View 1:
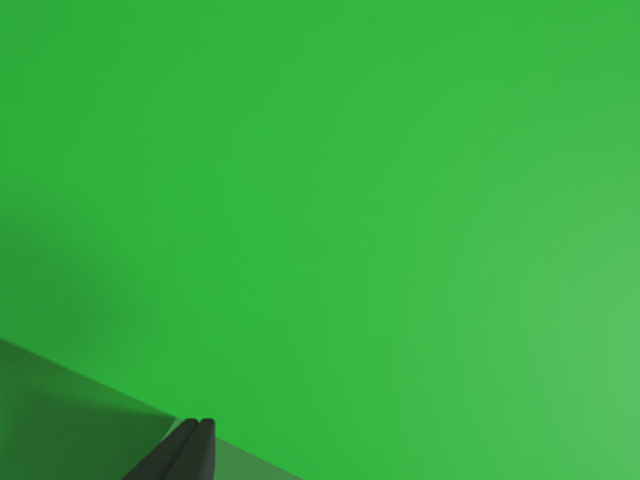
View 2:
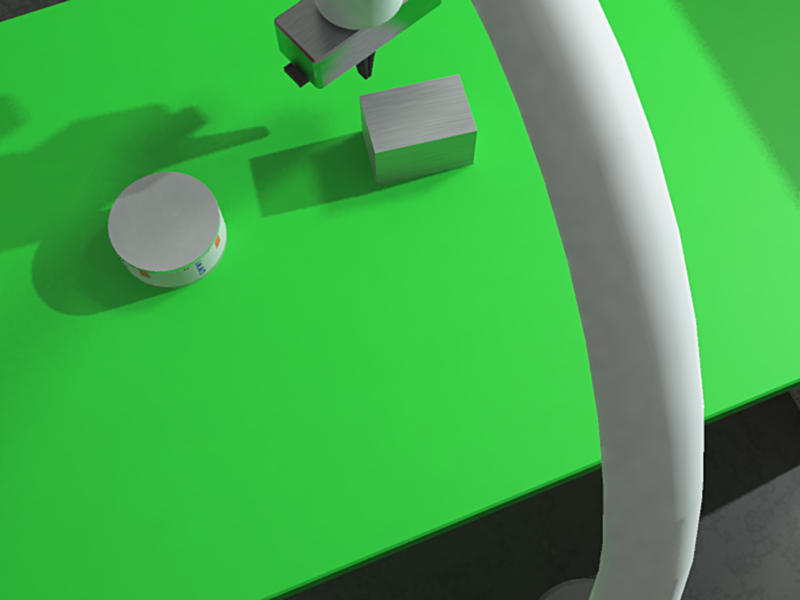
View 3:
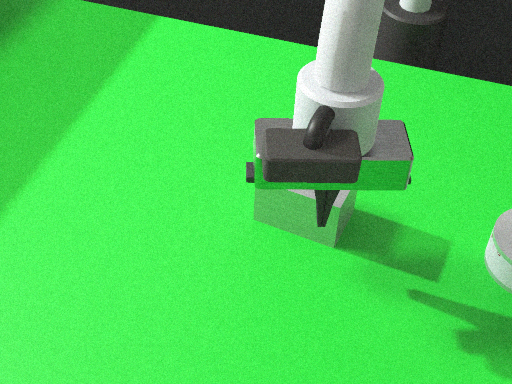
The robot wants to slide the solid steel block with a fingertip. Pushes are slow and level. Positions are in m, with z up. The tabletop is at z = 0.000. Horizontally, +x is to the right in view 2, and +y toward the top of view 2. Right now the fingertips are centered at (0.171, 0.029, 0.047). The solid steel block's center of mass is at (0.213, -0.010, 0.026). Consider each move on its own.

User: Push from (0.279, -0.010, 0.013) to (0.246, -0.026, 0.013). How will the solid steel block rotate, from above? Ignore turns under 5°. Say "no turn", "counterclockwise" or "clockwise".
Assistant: clockwise

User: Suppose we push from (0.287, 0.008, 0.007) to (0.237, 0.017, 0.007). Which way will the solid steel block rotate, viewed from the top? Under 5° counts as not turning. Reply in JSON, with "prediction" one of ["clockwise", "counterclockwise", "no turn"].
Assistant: {"prediction": "counterclockwise"}

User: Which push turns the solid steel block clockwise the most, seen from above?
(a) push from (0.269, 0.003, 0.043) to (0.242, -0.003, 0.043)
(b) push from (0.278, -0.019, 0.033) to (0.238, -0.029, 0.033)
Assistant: (b)

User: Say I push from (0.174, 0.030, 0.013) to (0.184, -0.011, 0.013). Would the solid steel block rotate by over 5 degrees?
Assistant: Yes

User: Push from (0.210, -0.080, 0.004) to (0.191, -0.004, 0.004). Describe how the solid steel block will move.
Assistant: It slides, and turns clockwise by about 45° (seen from above).

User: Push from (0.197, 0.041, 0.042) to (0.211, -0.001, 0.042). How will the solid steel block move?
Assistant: It slides along with almost no turn.

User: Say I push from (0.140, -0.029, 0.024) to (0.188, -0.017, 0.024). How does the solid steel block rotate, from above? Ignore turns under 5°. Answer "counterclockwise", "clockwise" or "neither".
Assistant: neither

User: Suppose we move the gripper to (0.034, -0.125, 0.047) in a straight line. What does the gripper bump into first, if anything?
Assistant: Nothing
